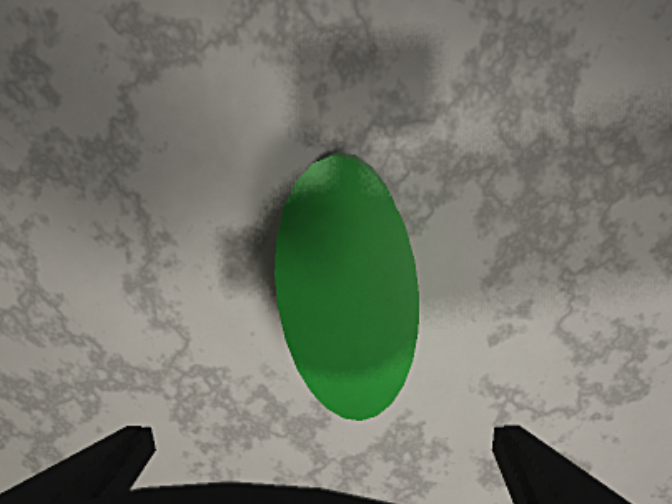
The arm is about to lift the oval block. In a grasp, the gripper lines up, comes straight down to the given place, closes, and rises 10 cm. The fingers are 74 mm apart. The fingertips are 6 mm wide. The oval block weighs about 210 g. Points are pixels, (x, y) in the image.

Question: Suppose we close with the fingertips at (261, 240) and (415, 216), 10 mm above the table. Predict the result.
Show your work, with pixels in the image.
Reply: Way in: clear.
The fingers overlap it by 32 mm from their tips.
Width at the pads: 54 mm
Once gripped, the pads press on it about 10° from head-on.
Weight: about 210 g
Center of mass: (349, 287), 26 mm horizontally from the middle of where it's gripped
The pads can hold that.
Answer: It's held firmly, and lifts cleanly.
